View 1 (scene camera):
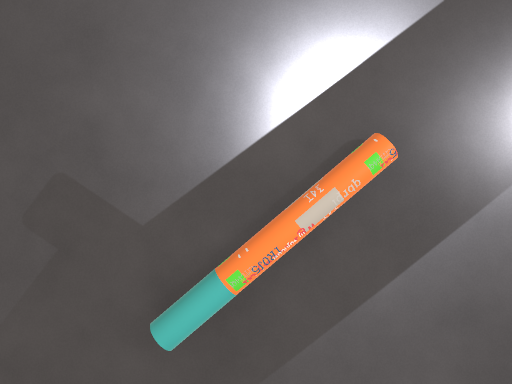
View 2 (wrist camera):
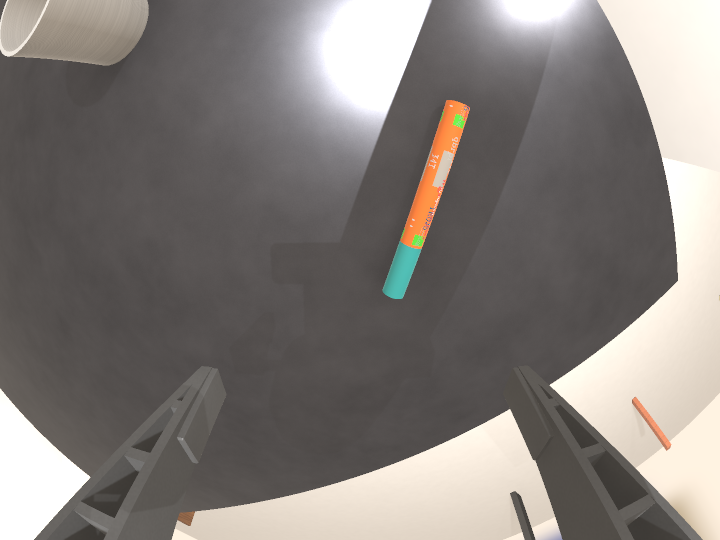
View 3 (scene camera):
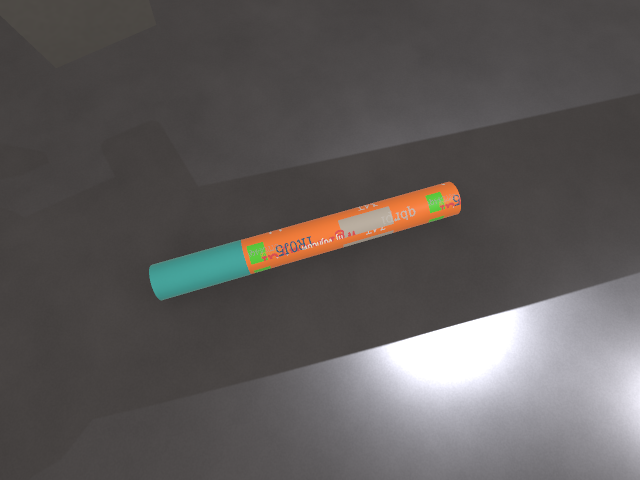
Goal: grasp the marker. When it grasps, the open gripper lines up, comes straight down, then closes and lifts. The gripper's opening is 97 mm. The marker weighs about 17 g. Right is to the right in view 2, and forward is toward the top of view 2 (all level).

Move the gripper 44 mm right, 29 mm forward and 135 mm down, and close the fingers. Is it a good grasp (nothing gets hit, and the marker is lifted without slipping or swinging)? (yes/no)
yes

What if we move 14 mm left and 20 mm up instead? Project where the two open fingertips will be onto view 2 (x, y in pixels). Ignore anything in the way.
(165, 418) and (488, 430)

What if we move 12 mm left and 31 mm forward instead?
(167, 300) and (497, 304)

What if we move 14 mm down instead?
(235, 356) and (493, 355)

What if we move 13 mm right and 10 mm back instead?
(262, 404) and (529, 395)

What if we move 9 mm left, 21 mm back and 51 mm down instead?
(249, 341) and (441, 343)

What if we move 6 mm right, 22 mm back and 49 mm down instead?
(278, 347) and (472, 346)

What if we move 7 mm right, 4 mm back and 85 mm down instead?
(289, 282) and (459, 282)

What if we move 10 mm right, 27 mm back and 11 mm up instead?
(259, 454) and (518, 444)
